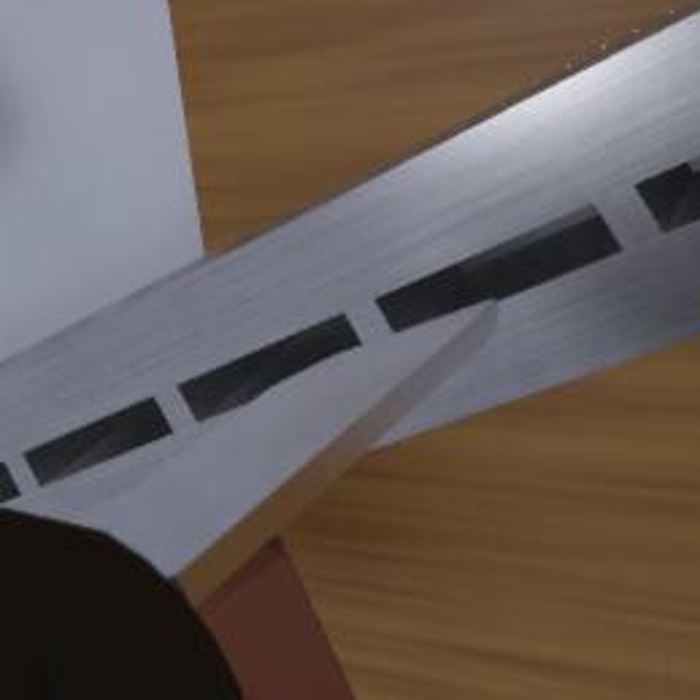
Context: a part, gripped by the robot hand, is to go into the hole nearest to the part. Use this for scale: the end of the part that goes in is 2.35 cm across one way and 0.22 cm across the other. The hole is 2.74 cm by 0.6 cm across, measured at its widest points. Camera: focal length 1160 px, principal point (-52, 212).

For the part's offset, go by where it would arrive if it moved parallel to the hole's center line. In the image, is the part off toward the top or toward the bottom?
Top
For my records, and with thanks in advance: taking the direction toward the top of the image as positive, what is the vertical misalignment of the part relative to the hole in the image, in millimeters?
+1.8 mm
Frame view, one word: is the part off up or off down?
up
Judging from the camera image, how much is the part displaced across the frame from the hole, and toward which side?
1.4 mm toward the left
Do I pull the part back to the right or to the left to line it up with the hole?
right
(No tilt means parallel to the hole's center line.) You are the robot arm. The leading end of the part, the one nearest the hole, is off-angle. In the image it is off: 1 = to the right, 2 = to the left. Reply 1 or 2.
1
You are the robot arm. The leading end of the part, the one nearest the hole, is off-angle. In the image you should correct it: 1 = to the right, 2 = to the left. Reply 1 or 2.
2
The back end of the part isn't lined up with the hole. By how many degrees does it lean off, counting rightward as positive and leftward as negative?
-8°
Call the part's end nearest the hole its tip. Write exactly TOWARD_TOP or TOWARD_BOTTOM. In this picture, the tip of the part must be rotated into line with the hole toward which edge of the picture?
TOWARD_BOTTOM
